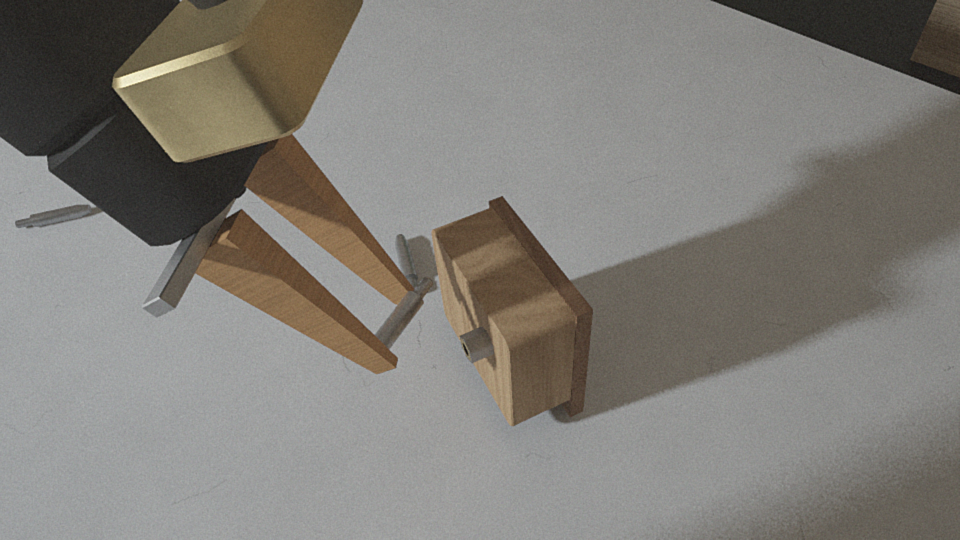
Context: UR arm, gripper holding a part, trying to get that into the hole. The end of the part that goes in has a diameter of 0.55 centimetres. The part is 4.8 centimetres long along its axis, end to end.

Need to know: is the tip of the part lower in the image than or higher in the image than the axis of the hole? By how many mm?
34 mm higher

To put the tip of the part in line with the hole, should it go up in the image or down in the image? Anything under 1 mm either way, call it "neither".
Down

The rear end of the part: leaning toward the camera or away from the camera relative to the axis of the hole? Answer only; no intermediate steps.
Toward

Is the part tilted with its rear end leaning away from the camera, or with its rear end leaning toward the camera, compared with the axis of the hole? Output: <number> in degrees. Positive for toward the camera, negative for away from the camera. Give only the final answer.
18

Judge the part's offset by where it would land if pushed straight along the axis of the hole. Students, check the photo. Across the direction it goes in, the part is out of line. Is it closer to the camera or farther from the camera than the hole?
Farther

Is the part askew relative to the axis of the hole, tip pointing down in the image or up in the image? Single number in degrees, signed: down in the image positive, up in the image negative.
-29

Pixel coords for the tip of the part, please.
(429, 280)

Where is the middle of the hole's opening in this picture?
(465, 349)

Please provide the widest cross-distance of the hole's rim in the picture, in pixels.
14

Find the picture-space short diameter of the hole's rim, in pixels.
3

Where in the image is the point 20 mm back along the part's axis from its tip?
(404, 313)

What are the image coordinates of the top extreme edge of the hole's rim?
(463, 343)

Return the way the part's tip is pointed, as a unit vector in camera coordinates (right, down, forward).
[0.51, -0.70, 0.50]

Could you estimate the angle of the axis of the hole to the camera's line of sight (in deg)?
79

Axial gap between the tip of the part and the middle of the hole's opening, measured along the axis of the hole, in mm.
1 mm

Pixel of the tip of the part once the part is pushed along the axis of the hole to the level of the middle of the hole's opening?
(431, 279)

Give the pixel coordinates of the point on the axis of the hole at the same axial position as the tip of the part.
(463, 350)
